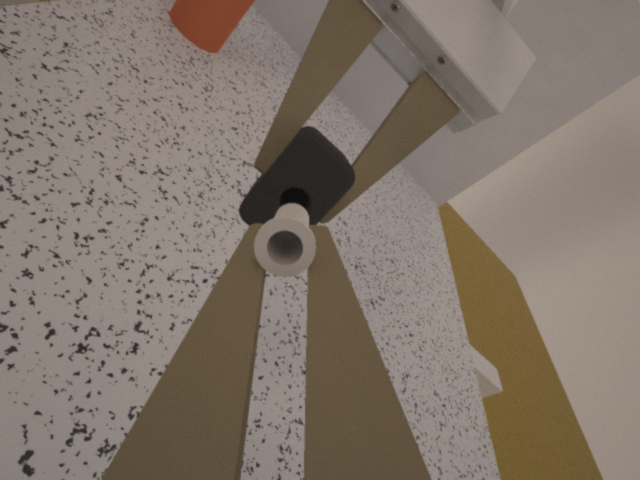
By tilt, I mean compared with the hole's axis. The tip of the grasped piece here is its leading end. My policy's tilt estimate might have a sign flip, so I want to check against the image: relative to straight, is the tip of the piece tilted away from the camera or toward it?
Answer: The tip is tilted away from the camera.
